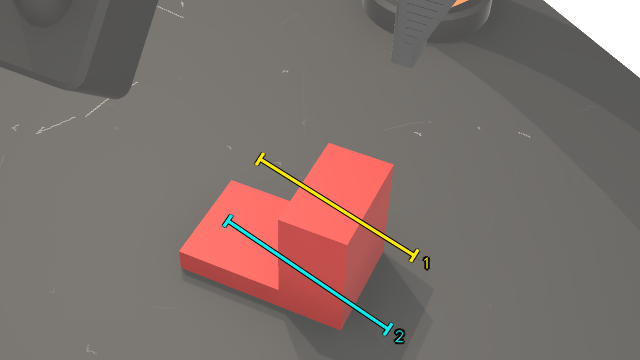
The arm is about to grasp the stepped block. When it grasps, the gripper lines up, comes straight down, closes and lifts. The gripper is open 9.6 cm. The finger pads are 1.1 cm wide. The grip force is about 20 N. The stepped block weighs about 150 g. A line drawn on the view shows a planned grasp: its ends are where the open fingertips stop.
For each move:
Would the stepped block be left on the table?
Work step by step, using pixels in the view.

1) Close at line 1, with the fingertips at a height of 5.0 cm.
Open fingertips: (259, 158) and (414, 255)
Way in: clear.
The fingers overlap it by 1.5 cm from their tips.
Width at the pads: 3.8 cm
Once gripped, the pads press on it about 15° from head-on.
Weight: about 150 g
Center of mass: (313, 237), 1.2 cm horizontally from the middle of where it's gripped
The pads can hold that.
Answer: No
